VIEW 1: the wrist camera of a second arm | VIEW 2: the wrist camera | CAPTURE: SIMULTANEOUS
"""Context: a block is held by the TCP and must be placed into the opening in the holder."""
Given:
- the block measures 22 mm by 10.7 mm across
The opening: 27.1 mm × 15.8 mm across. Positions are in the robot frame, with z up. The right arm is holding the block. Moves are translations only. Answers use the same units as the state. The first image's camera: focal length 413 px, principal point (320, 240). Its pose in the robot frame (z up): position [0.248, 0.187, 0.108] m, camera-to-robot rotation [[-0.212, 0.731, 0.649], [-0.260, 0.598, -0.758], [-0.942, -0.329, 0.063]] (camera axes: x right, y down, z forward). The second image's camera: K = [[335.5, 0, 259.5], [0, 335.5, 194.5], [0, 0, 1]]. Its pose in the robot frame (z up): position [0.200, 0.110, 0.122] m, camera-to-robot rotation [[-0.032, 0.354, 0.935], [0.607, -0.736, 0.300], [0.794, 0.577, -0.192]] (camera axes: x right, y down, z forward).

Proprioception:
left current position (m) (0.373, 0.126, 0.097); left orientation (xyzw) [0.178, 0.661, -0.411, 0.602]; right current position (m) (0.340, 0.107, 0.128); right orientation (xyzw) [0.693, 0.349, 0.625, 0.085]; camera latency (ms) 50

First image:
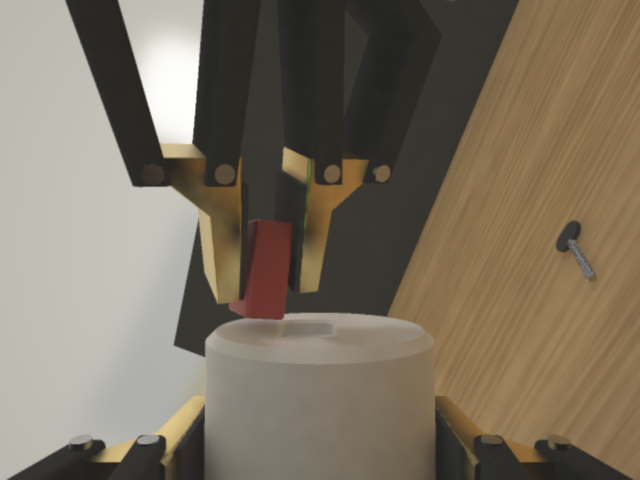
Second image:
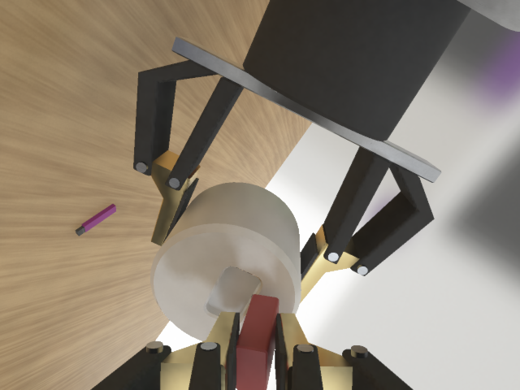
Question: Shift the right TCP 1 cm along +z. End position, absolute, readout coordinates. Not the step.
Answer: (0.340, 0.107, 0.138)
